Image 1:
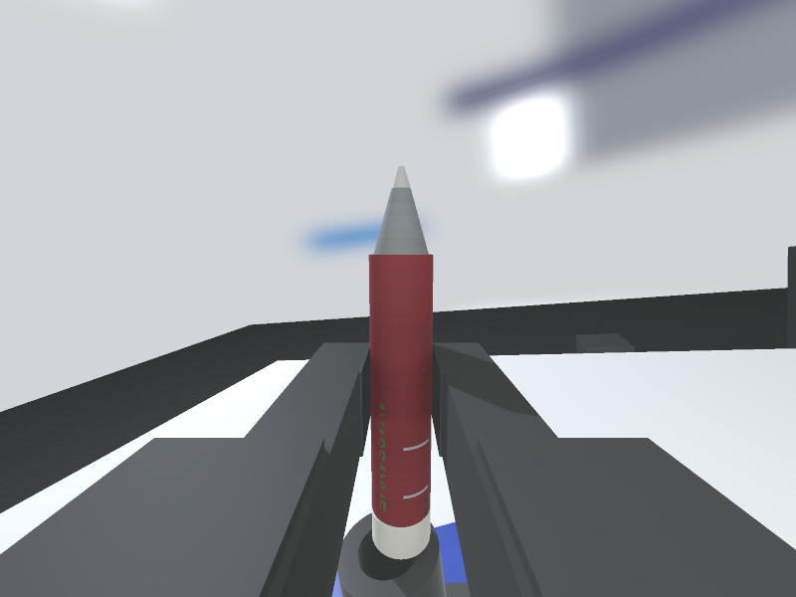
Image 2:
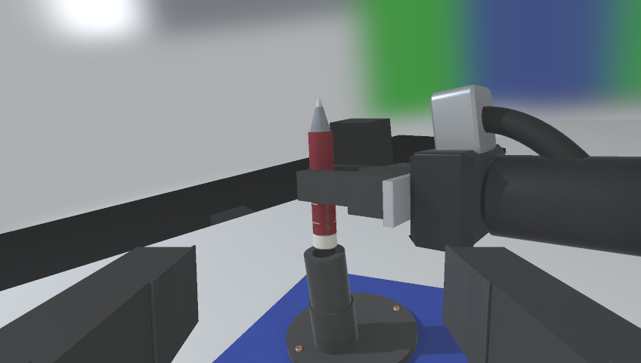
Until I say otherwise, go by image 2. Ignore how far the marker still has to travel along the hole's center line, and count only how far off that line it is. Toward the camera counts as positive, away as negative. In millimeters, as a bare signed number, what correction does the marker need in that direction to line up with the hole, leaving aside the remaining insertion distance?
4

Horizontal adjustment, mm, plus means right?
-1 mm

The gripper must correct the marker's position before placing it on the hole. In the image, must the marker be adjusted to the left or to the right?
To the left

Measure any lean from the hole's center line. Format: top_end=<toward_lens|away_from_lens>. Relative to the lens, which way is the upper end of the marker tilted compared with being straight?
top_end=away_from_lens

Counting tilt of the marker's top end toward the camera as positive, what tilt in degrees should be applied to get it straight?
6°

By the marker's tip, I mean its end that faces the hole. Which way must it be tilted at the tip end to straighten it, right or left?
right

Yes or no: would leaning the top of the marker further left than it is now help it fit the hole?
yes

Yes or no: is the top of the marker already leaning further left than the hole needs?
no
